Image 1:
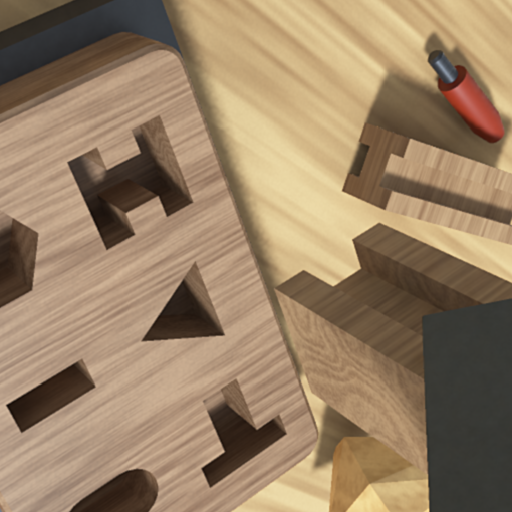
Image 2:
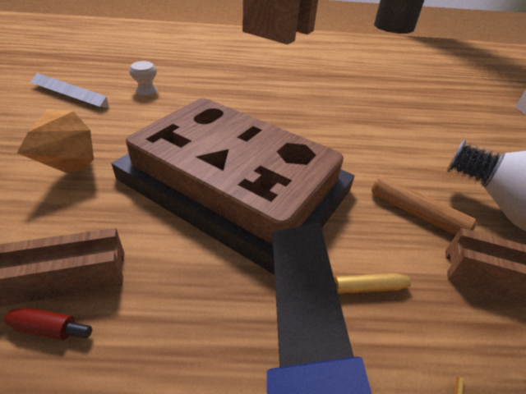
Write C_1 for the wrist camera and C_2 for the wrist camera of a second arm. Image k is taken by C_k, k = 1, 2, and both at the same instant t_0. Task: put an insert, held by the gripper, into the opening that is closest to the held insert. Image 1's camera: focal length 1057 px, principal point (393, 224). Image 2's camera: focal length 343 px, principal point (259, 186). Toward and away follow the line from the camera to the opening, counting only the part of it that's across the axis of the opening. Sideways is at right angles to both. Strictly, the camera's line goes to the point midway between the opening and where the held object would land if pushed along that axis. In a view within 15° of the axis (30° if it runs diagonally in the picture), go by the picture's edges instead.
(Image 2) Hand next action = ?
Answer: It's lined up and straight, so slide it straight in.
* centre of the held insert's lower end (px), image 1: (345, 307)
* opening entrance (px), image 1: (133, 183)
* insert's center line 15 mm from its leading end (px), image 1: (400, 339)
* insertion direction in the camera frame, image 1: [-0.61, -0.28, 0.75]
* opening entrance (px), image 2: (265, 182)
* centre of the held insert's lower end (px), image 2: (278, 31)
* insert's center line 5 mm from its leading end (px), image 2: (279, 18)
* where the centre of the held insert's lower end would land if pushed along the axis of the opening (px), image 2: (265, 182)
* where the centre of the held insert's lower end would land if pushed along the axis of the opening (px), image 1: (132, 182)
